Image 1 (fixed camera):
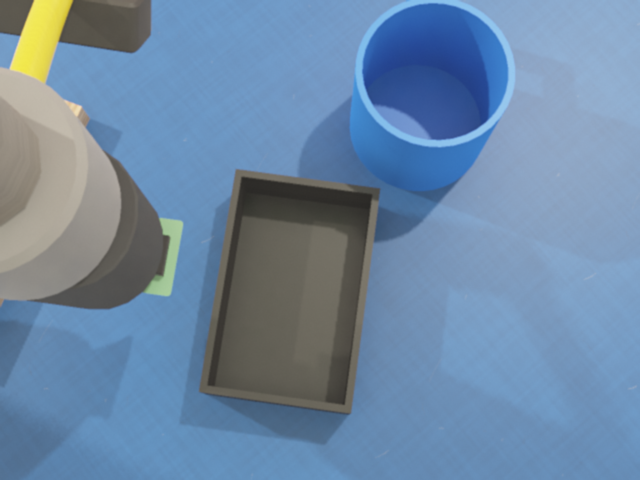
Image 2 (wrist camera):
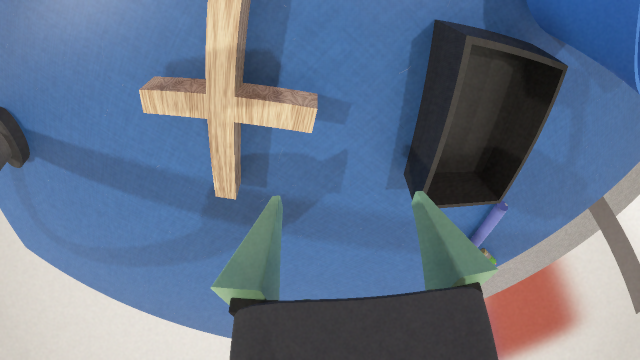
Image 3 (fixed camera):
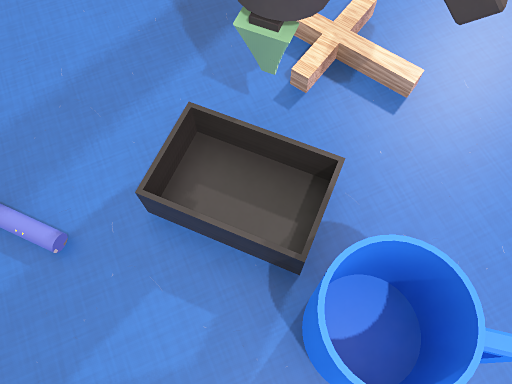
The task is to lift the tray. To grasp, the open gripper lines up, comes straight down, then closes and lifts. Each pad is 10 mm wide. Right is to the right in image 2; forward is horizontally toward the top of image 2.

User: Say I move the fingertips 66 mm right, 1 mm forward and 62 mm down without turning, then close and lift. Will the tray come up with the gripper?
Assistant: Yes.

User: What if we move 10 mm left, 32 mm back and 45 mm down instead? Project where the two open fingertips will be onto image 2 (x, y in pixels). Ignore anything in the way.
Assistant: [278, 181] and [370, 178]

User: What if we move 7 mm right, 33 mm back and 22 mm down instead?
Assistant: [301, 208] and [400, 204]
